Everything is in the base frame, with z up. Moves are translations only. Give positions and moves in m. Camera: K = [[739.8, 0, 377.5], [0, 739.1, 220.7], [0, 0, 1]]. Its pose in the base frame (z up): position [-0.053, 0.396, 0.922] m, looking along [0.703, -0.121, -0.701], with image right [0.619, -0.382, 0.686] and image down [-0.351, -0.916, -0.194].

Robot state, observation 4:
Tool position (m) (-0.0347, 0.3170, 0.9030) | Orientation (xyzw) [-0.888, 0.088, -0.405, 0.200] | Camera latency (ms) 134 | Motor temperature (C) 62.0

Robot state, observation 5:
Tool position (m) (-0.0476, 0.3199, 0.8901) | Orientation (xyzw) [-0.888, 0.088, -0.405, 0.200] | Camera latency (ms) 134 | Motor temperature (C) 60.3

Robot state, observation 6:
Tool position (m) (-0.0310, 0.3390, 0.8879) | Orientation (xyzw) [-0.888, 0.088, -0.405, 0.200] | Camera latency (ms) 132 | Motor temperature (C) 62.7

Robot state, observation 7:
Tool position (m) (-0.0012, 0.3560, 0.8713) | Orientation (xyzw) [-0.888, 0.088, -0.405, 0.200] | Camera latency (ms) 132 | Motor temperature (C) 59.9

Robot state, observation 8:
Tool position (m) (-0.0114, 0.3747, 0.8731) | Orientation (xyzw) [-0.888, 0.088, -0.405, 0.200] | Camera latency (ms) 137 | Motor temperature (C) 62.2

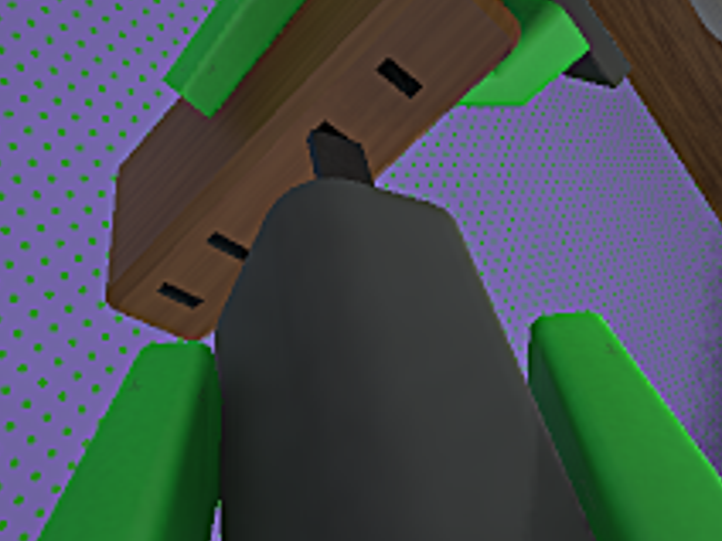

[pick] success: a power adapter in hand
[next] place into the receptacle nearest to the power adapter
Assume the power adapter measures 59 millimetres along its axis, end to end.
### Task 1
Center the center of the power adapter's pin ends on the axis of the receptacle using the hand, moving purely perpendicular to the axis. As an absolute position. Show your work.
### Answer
Now at (-0.0114, 0.3747, 0.8731)
Move by (0.0080, -0.0038, 0.0051)
x: -0.0114 + 0.0080 = -0.0034
y: 0.3747 - 0.0038 = 0.3709
z: 0.8731 + 0.0051 = 0.8782
Final answer: (-0.0034, 0.3709, 0.8782)

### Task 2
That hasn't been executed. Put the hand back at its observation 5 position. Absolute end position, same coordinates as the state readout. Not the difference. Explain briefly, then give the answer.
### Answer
Now at (-0.0114, 0.3747, 0.8731)
Move by (-0.0362, -0.0548, 0.0170)
x: -0.0114 - 0.0362 = -0.0476
y: 0.3747 - 0.0548 = 0.3199
z: 0.8731 + 0.0170 = 0.8901
Final answer: (-0.0476, 0.3199, 0.8901)
